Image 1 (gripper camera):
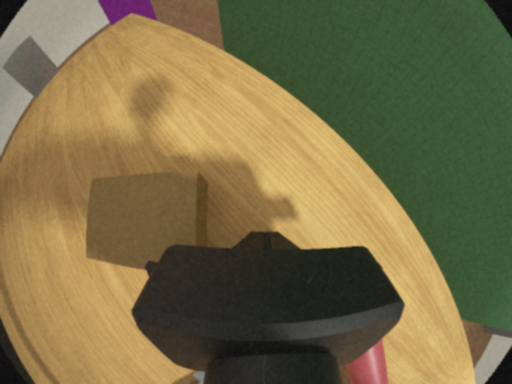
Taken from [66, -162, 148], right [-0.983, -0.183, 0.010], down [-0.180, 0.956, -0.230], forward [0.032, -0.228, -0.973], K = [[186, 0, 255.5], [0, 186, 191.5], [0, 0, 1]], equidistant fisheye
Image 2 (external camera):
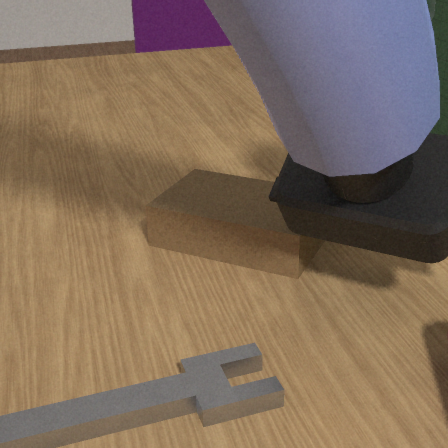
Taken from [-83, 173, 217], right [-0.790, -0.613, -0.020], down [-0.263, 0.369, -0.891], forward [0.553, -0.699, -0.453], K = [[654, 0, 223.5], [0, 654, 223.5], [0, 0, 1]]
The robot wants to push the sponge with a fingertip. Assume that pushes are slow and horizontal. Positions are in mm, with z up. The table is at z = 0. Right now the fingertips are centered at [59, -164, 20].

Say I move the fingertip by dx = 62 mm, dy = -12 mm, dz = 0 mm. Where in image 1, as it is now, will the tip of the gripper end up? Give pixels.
[184, 200]

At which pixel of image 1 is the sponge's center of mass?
[140, 222]

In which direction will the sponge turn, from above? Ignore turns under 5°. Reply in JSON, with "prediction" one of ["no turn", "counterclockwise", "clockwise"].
{"prediction": "counterclockwise"}

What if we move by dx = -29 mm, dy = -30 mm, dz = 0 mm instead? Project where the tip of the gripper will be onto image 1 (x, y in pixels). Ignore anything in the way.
[311, 199]

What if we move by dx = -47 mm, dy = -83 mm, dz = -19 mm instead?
[328, 150]

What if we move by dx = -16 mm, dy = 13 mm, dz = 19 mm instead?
[289, 259]
